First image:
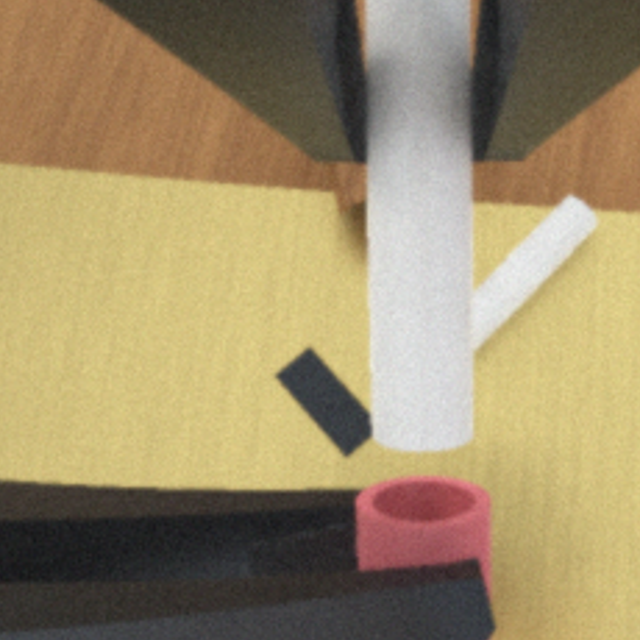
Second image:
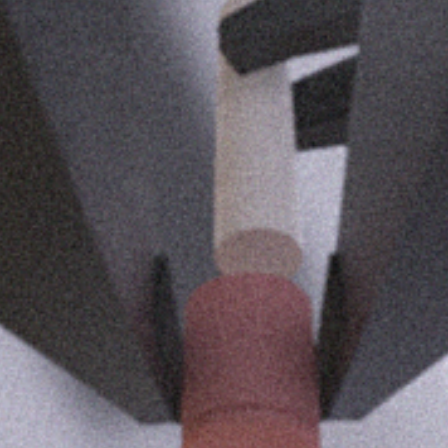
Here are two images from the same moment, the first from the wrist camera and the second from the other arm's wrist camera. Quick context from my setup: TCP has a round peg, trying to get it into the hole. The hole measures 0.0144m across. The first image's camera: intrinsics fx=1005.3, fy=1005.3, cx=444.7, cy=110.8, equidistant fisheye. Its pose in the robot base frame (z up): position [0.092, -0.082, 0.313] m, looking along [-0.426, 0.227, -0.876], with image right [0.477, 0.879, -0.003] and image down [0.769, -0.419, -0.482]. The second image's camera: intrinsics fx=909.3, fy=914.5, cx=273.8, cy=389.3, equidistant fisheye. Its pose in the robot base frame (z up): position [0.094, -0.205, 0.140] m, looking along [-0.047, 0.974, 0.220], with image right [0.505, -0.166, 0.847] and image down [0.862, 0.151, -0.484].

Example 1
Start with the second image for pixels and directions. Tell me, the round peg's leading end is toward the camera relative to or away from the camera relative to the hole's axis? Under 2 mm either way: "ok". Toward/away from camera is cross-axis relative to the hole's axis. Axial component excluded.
ok
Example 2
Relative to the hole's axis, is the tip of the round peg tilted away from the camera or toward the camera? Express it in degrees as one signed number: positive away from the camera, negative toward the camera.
0
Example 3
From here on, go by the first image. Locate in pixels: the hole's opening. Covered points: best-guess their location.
[423, 500]
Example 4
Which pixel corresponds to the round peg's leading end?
[423, 434]
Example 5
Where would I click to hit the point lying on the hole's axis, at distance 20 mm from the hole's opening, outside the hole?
[421, 364]
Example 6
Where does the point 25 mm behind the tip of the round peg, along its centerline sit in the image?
[420, 252]
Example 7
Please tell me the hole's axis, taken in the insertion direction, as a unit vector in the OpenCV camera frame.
[0.01, 1.00, 0.02]
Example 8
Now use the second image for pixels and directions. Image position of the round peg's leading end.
[259, 258]
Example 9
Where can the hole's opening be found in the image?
[248, 313]
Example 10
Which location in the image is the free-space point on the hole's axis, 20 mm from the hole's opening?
[247, 214]
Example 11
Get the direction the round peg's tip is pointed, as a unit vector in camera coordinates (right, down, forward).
[0.03, 0.84, -0.54]
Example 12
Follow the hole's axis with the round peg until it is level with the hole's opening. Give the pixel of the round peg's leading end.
[260, 312]
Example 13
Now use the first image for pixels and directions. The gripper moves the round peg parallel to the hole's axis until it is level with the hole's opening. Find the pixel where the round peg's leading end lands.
[424, 505]
